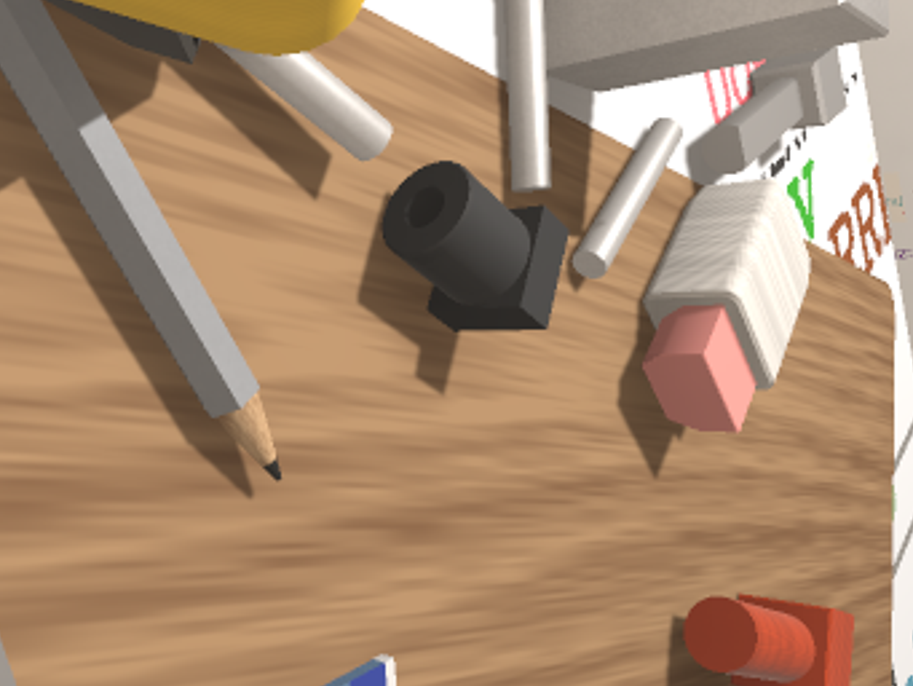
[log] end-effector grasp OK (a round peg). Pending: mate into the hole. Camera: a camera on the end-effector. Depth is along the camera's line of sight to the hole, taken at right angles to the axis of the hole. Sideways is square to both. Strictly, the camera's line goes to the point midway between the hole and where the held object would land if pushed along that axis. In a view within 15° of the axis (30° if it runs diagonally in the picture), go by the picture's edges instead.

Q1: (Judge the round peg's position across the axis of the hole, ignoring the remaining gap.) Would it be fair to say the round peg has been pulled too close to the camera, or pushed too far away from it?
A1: pushed
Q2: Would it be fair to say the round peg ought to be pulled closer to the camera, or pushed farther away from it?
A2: pulled
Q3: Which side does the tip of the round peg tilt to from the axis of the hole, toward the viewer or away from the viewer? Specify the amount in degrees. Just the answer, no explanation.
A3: 4° toward
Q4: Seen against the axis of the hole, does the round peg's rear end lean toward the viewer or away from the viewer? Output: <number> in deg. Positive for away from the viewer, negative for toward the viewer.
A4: 4
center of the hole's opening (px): [424, 206]
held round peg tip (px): [373, 140]
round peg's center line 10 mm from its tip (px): [320, 96]
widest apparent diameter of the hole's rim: 48 px
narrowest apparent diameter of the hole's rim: 31 px
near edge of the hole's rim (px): [436, 217]
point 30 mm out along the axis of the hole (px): [276, 77]
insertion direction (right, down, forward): [0.65, 0.42, 0.63]
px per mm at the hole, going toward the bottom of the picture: 7.7
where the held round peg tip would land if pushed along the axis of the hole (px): [425, 187]
